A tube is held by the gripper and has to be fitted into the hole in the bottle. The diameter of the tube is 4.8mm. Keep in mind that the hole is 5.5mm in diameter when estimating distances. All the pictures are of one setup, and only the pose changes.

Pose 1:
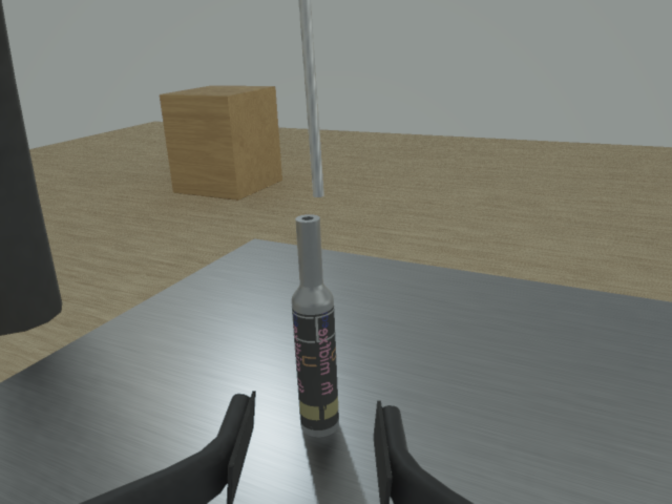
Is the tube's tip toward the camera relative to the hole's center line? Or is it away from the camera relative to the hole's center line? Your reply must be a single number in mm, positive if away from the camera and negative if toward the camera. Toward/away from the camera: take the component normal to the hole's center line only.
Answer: -1.3

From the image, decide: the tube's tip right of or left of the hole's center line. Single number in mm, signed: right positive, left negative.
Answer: 5.3

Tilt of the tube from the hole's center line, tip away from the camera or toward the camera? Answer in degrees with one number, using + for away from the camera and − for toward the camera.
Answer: -1
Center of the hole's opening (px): [307, 218]
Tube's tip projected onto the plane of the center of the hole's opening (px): [319, 218]
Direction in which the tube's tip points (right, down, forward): [0.06, 0.93, 0.36]

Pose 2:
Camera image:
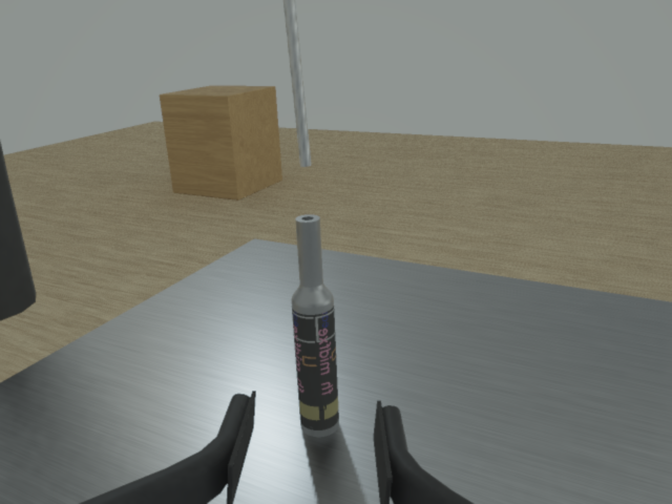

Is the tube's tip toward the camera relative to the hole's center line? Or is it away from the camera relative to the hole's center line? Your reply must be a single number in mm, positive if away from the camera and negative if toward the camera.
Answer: 0.9

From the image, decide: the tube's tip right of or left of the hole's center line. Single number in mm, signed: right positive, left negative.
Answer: 0.5

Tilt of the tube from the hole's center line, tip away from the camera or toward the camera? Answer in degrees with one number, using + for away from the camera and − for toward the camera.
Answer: -1
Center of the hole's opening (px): [307, 218]
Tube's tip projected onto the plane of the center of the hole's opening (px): [308, 217]
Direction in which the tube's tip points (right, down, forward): [0.08, 0.93, 0.35]
